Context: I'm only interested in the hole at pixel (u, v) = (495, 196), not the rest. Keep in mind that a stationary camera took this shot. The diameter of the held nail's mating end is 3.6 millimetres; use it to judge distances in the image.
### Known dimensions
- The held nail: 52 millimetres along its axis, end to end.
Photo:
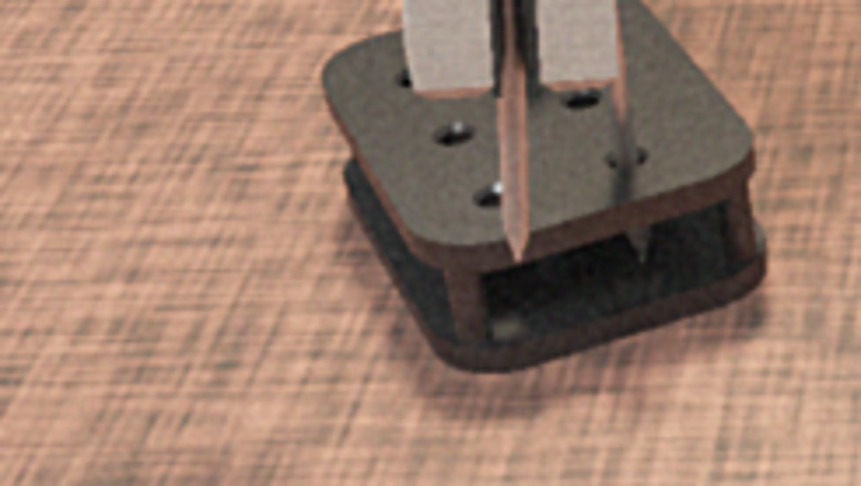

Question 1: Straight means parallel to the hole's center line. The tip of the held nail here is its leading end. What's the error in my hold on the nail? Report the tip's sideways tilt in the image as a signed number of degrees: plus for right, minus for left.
-7°
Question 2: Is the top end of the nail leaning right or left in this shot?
Right.
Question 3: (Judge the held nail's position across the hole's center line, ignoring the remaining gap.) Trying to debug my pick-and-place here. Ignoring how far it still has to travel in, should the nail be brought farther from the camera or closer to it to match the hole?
Farther
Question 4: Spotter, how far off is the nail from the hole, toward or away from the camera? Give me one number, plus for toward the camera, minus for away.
+27.4 mm
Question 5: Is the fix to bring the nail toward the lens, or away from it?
Away from the lens, 27.4 mm.
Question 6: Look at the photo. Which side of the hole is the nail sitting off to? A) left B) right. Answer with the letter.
B
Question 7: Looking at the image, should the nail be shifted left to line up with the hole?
Yes
